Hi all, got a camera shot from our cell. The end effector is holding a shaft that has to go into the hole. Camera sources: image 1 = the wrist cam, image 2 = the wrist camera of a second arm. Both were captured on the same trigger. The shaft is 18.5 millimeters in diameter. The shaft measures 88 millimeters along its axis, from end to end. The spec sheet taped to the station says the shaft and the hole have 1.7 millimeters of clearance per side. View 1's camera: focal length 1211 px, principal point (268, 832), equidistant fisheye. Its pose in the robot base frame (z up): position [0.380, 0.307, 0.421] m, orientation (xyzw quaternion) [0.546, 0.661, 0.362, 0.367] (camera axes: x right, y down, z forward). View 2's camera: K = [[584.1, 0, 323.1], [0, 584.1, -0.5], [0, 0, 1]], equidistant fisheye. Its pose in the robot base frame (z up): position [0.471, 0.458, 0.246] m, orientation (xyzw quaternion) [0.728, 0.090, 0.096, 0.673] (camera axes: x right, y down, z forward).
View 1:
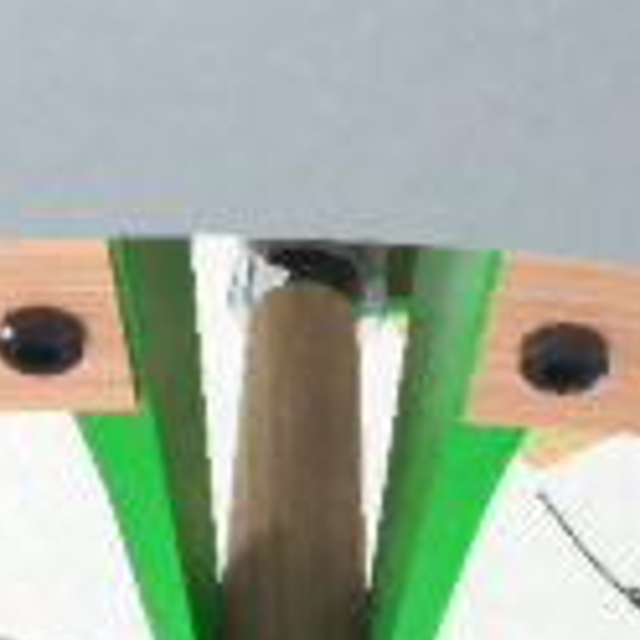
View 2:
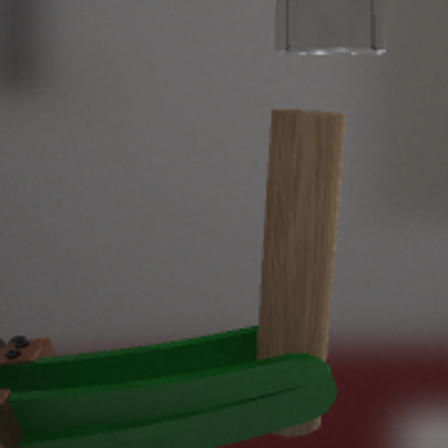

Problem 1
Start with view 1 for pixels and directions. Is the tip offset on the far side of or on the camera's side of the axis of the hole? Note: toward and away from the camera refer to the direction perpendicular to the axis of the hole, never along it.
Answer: Camera's side
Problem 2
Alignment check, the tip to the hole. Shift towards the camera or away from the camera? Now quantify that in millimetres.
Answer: 5.5 mm away
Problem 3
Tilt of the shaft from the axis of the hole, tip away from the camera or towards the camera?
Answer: Away
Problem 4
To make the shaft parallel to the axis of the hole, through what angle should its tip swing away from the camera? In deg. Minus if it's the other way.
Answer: -4
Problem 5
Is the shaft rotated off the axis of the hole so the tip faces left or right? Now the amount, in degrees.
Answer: 0°
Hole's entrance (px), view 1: (307, 303)
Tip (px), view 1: (302, 329)
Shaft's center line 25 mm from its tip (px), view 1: (299, 420)
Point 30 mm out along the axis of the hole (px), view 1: (304, 414)
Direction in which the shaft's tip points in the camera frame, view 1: [0.04, -0.83, 0.55]
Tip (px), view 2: (308, 112)
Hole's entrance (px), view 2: (330, 52)
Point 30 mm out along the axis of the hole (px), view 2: (330, 171)
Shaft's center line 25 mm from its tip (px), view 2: (301, 209)
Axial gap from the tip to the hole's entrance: 15.0 mm
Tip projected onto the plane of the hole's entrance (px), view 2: (308, 52)
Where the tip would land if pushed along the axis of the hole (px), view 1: (304, 277)
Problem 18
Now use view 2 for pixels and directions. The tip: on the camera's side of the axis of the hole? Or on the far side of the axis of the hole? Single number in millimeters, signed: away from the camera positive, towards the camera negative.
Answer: 0.0
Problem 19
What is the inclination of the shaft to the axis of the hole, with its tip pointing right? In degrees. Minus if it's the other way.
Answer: 4
